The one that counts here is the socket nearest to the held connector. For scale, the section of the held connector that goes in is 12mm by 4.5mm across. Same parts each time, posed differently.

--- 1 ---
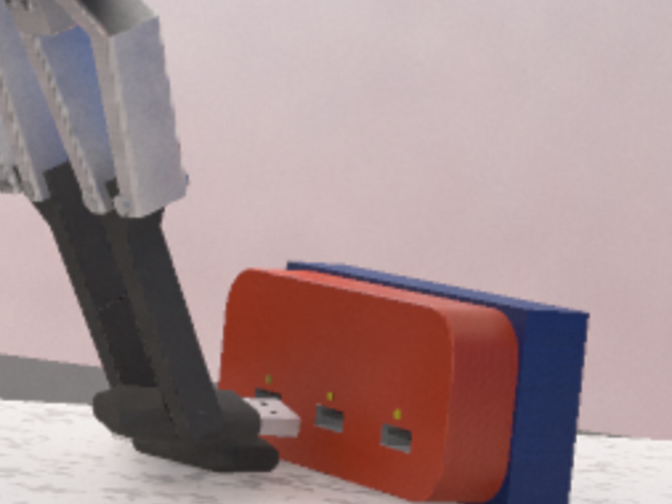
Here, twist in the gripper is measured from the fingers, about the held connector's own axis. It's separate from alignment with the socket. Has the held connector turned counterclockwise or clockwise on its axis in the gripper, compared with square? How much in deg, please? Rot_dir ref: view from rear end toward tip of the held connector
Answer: Clockwise, 14°
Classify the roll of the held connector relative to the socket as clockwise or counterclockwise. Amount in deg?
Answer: Clockwise, 14°
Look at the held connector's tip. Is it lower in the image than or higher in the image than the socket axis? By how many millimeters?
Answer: 0 mm
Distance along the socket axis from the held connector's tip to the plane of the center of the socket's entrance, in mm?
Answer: 11 mm

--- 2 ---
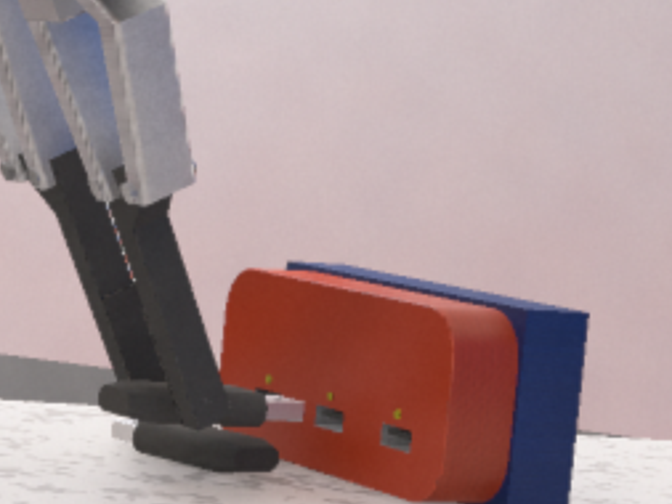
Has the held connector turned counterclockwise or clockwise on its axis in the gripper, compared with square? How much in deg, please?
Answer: 0°
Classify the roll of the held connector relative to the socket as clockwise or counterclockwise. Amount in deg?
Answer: 0°
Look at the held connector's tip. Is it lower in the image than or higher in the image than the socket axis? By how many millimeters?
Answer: Higher, 2 mm
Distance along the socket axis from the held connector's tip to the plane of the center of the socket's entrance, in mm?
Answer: 11 mm

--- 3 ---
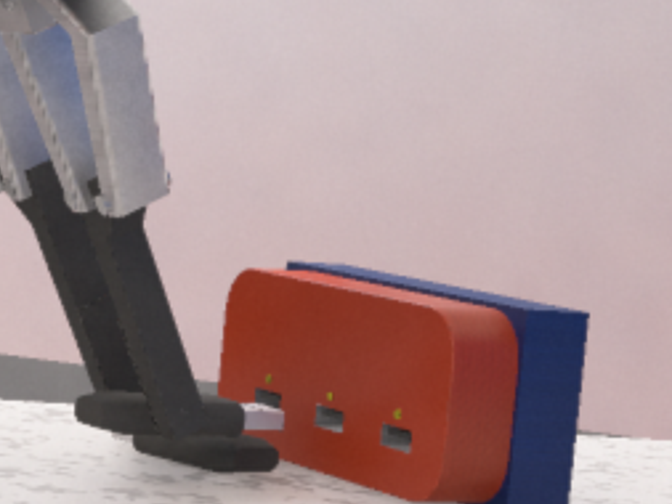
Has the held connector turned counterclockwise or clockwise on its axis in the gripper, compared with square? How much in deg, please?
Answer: 0°
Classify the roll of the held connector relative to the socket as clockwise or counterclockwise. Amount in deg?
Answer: 0°
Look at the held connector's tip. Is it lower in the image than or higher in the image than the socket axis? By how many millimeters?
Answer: 0 mm
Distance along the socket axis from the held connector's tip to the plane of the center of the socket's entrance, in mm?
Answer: 16 mm

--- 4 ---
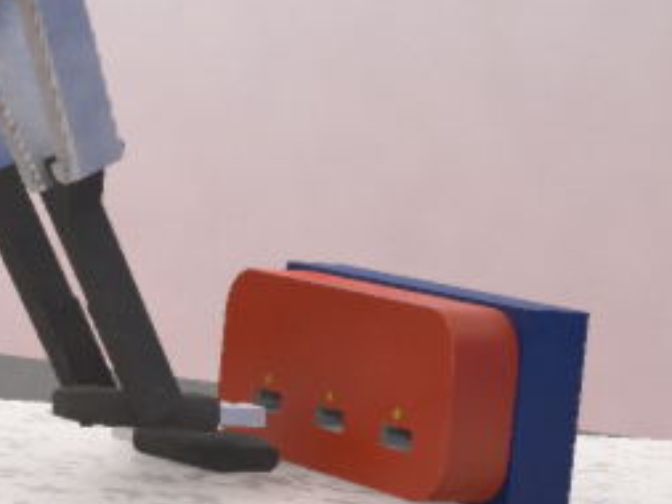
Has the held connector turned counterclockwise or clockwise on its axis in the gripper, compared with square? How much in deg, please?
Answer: Clockwise, 9°
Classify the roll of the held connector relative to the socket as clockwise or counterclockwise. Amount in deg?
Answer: Counterclockwise, 3°
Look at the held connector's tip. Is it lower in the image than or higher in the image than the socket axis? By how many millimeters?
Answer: 0 mm
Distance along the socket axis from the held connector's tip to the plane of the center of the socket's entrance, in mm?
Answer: 19 mm

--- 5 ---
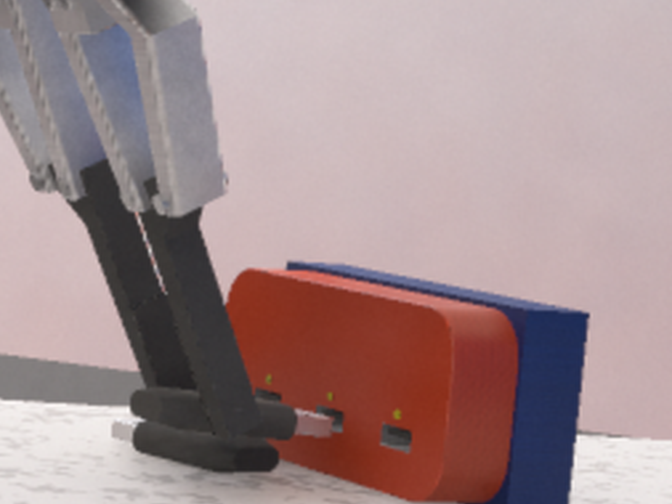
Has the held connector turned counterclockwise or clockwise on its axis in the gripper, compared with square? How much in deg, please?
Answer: 0°
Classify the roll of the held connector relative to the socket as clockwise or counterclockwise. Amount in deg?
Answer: 0°
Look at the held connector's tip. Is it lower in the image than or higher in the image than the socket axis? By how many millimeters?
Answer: Lower, 1 mm
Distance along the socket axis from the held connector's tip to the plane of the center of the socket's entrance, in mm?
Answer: 4 mm

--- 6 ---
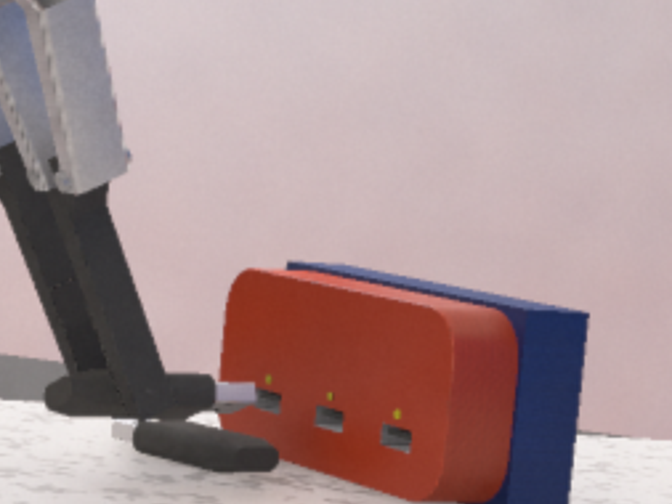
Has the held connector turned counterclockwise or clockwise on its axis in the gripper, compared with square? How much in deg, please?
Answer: Counterclockwise, 21°
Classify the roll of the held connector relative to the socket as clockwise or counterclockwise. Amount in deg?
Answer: Counterclockwise, 21°
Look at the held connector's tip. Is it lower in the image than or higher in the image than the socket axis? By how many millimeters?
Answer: Higher, 4 mm
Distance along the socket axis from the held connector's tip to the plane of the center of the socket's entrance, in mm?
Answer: 24 mm

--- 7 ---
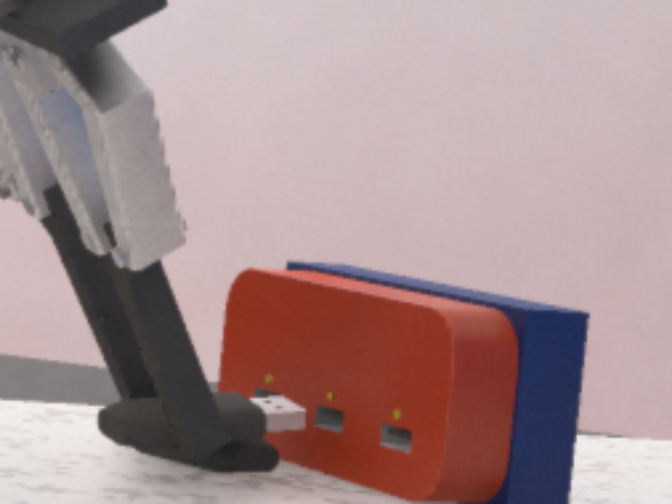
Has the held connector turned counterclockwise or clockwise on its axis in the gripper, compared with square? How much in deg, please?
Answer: Counterclockwise, 1°
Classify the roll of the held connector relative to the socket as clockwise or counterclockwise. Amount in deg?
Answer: Clockwise, 8°
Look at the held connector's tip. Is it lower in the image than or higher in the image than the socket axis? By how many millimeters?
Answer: Higher, 1 mm
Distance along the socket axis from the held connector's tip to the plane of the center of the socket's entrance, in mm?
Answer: 9 mm

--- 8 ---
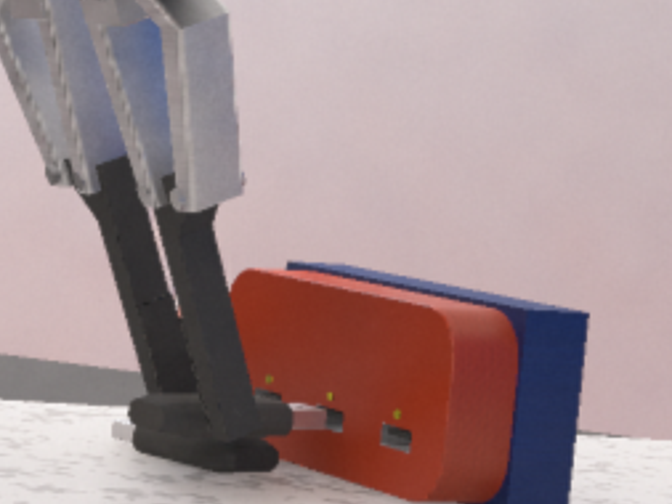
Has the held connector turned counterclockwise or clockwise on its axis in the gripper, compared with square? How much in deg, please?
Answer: 0°
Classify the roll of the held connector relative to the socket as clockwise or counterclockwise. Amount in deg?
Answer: 0°
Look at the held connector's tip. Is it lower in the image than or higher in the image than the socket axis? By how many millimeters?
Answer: Higher, 1 mm
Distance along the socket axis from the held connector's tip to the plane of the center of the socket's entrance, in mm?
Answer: 3 mm
